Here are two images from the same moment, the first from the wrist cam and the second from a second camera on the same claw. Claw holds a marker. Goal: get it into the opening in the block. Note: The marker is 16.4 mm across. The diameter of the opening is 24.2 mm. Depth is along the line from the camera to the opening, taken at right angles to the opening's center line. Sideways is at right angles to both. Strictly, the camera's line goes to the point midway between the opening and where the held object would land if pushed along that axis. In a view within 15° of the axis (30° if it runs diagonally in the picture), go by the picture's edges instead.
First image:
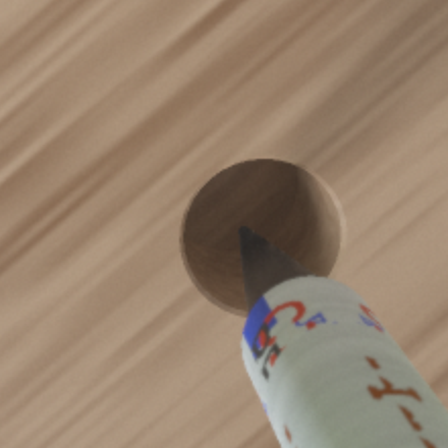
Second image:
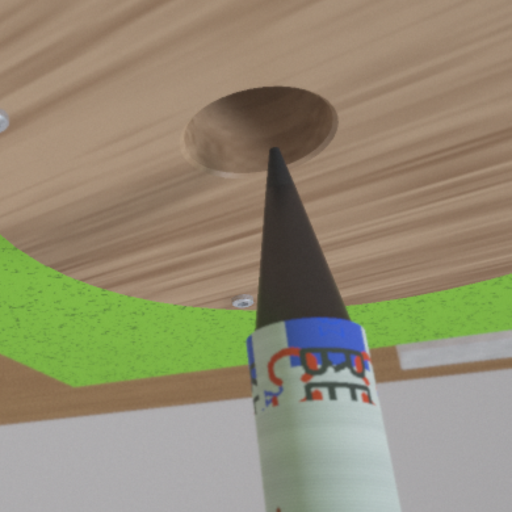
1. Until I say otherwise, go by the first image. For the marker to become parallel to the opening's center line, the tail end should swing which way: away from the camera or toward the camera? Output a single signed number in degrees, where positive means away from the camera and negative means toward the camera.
0

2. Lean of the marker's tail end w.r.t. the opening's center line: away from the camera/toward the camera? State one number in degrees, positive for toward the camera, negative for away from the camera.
0

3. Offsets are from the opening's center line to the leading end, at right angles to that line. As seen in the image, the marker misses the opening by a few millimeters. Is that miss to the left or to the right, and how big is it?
To the left, 2.0 mm

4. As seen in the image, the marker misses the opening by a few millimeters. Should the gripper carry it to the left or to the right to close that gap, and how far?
To the right, 2.0 mm

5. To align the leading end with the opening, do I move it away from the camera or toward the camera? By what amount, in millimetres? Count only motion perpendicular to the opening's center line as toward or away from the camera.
Away, 3.1 mm
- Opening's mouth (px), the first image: (263, 237)
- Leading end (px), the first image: (243, 231)
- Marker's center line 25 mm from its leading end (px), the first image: (290, 308)
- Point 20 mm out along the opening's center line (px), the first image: (301, 298)
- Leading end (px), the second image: (274, 149)
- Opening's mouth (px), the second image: (256, 136)
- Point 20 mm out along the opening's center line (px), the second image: (272, 241)
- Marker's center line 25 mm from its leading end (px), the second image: (295, 284)
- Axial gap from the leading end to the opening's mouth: 1.3 mm
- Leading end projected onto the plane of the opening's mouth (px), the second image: (273, 143)
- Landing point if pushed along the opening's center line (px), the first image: (241, 227)

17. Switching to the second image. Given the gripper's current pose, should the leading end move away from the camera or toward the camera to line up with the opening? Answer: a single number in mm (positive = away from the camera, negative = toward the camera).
-2.8
